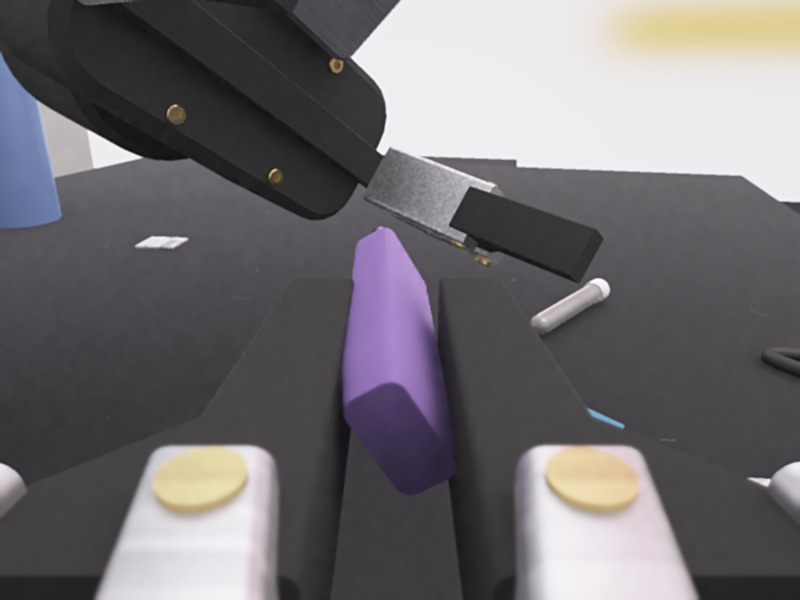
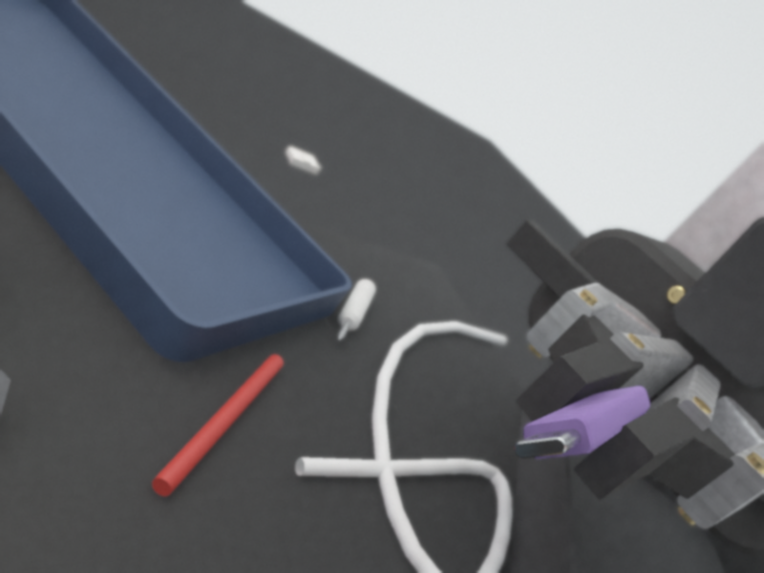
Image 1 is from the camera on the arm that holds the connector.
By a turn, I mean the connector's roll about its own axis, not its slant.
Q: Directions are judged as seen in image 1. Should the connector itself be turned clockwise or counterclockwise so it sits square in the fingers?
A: Clockwise

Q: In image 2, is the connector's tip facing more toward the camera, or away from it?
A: Toward
